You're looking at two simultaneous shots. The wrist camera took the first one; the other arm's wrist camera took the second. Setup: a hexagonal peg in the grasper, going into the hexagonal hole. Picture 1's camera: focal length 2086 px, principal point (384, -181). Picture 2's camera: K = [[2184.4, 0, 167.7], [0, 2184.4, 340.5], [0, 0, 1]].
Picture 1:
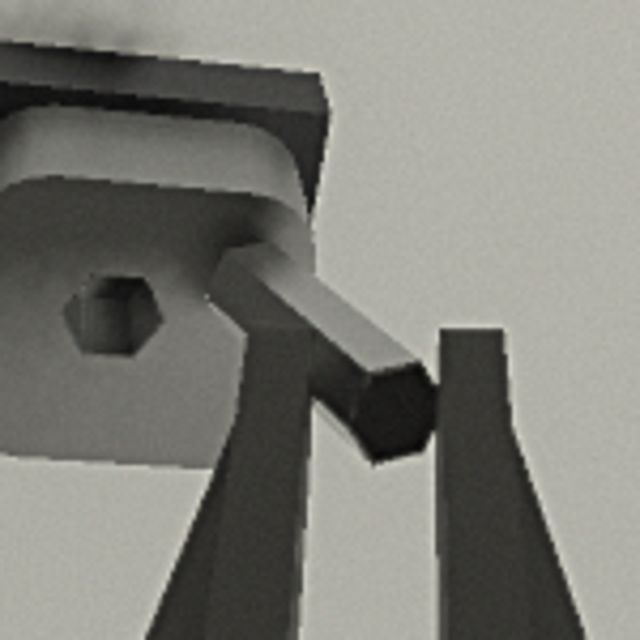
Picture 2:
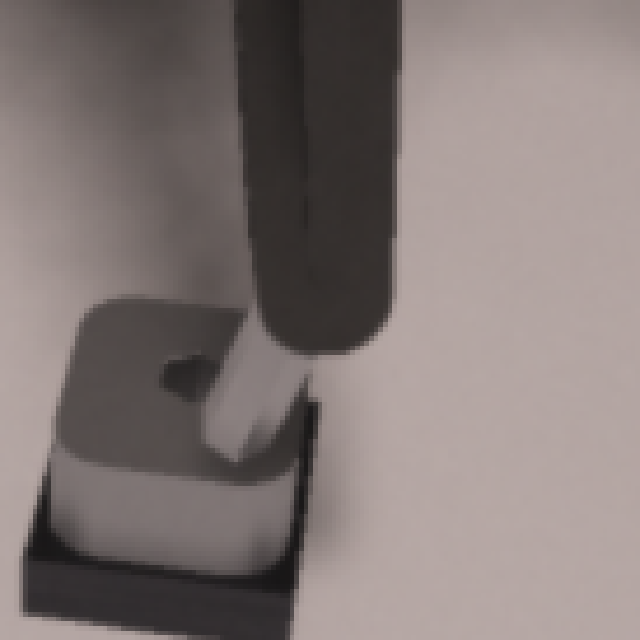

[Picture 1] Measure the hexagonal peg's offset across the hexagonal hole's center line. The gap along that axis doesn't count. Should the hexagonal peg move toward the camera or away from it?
away
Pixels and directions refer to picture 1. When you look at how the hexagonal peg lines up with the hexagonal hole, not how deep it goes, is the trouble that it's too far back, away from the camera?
No
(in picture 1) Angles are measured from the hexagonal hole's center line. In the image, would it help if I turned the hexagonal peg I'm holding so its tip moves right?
Yes
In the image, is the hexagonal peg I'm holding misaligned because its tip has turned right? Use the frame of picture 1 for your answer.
No
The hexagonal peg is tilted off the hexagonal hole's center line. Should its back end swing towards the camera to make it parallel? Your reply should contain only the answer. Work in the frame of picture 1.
No
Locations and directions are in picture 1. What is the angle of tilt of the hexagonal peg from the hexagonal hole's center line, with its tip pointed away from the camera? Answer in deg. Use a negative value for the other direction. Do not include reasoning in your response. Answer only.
9
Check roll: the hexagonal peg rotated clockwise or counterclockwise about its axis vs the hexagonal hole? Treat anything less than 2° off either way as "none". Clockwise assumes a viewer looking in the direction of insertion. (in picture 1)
Counterclockwise
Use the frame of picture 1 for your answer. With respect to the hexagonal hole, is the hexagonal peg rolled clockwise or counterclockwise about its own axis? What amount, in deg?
Counterclockwise, 9°
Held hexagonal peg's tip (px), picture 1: (248, 285)
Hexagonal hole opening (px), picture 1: (113, 316)
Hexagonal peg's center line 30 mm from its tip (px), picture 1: (389, 407)
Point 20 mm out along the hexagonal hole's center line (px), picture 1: (120, 447)
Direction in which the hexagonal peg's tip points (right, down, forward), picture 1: [-0.41, -0.10, 0.91]
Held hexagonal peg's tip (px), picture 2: (233, 430)
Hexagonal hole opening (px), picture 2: (195, 376)
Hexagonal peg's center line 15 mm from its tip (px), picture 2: (270, 357)
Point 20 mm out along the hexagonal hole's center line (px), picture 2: (207, 240)
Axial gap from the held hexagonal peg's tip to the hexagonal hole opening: 2.4 mm
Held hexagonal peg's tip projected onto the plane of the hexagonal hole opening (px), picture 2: (231, 446)
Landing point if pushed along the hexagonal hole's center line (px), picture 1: (246, 271)
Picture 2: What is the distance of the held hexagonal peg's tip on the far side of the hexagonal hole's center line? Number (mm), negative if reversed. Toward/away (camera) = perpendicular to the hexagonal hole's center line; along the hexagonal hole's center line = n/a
-11.4
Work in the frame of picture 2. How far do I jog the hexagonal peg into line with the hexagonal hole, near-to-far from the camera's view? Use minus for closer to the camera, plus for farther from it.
+11.4 mm
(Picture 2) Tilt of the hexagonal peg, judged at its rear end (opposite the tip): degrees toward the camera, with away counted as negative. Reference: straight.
15°
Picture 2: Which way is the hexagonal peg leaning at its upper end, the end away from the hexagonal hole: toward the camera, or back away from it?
Toward the camera
